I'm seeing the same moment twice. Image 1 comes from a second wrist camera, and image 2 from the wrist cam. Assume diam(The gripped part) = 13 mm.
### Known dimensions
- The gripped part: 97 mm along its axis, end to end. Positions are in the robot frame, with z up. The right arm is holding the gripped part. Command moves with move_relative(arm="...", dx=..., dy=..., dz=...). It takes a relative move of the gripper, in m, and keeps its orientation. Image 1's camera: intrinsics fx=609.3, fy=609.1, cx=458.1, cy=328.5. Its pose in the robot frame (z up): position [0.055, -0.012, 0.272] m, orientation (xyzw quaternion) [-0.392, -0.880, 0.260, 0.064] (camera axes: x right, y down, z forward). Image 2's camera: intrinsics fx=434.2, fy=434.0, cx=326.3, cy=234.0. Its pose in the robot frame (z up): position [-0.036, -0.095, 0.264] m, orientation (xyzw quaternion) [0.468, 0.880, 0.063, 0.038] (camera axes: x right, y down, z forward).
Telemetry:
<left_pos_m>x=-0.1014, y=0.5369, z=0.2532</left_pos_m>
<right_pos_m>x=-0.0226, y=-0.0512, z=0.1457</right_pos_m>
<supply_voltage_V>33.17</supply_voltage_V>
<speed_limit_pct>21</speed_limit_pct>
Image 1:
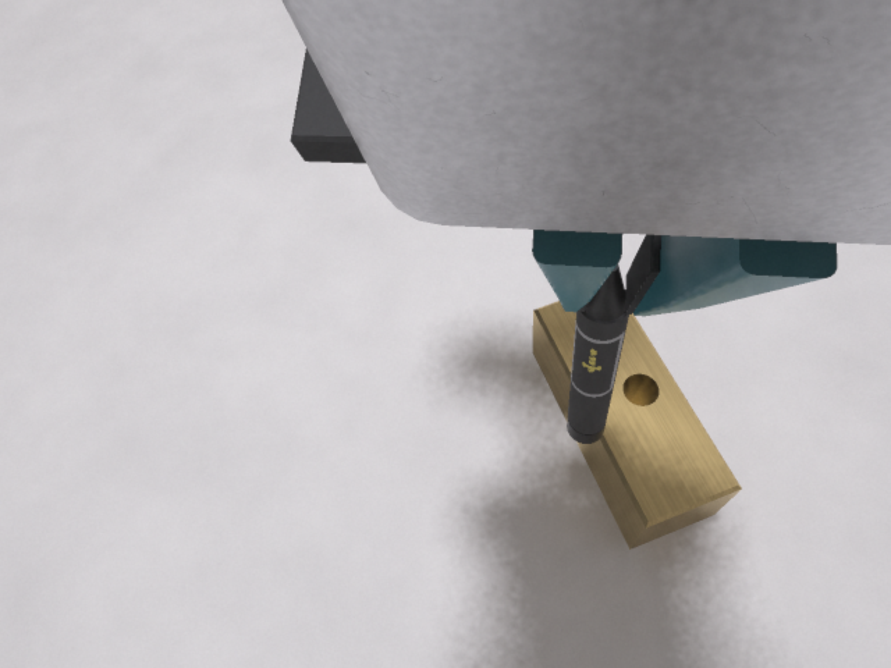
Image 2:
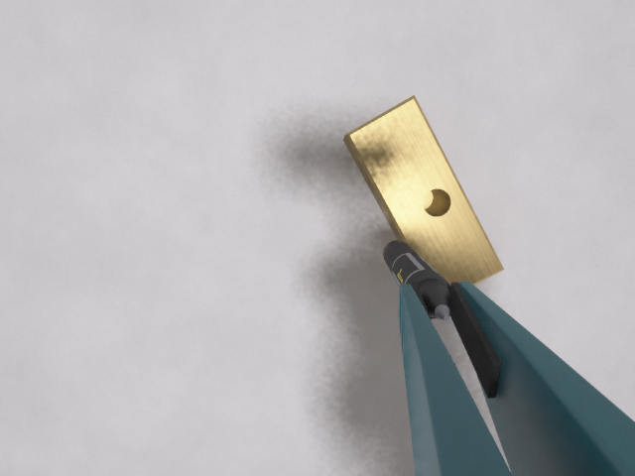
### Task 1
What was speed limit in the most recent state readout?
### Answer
21%
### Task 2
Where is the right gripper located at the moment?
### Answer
x=-0.0226, y=-0.0512, z=0.1457
